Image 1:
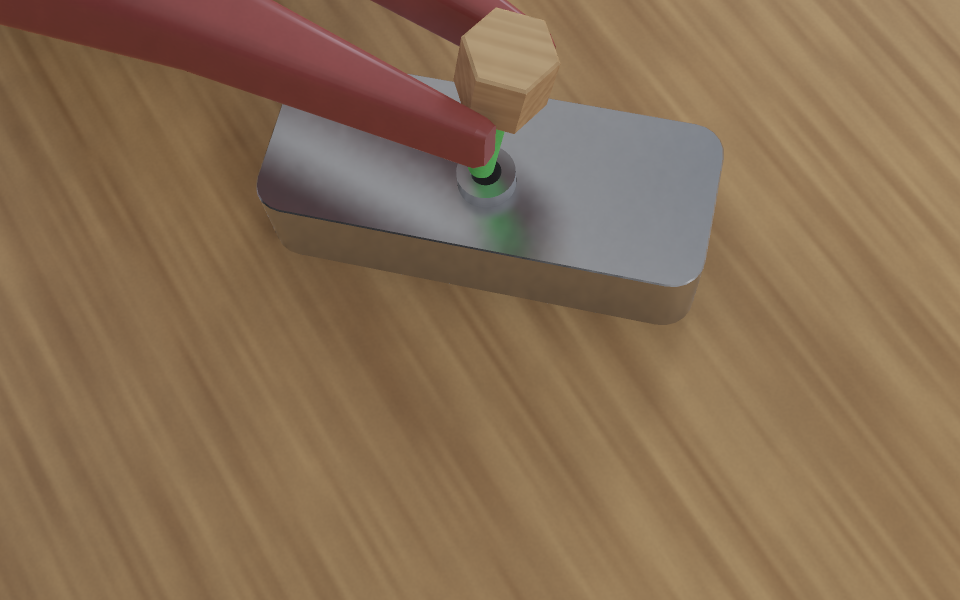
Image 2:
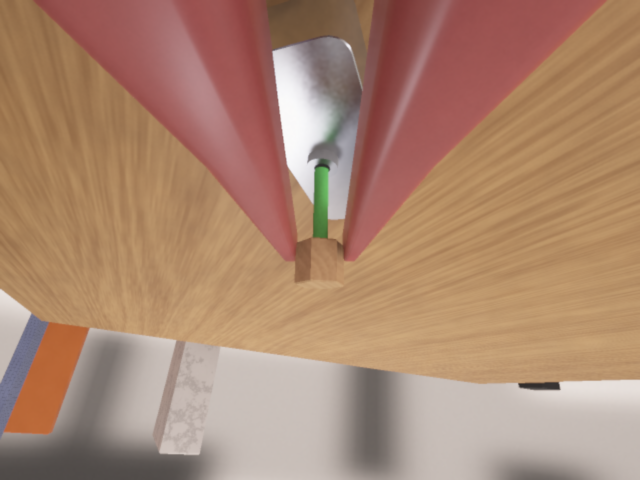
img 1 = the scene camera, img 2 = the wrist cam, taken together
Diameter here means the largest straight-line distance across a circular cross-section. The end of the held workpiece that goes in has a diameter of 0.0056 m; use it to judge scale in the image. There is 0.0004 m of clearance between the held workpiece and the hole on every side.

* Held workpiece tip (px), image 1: (481, 165)
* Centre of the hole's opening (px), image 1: (485, 171)
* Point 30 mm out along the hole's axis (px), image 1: (478, 94)
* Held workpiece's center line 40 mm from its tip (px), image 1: (507, 64)
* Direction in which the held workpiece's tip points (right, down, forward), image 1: [-0.12, 0.34, 0.93]
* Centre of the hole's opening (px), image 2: (322, 168)
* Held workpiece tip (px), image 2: (321, 170)
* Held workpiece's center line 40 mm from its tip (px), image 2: (319, 271)
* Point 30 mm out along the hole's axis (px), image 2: (315, 236)
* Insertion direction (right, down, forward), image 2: [0.08, -0.90, 0.43]
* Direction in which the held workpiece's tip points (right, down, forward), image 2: [0.02, -0.96, 0.29]
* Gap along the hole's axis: 1.7 mm
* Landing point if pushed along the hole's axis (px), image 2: (321, 167)
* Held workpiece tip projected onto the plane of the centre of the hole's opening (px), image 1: (481, 169)
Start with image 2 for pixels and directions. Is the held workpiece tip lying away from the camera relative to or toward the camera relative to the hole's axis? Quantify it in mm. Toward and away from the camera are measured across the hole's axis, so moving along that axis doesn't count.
Toward, 1.0 mm
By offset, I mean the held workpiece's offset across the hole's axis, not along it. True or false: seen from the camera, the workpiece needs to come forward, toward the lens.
False
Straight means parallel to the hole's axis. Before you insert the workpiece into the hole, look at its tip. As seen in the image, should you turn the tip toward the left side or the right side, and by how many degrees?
The right side, 4 degrees
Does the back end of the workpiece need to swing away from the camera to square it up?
No
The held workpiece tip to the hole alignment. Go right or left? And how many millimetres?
Right, 0.2 mm
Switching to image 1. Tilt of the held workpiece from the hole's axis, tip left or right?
Left
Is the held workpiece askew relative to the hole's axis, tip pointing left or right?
Left
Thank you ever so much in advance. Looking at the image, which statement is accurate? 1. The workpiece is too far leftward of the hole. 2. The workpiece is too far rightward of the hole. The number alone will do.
1
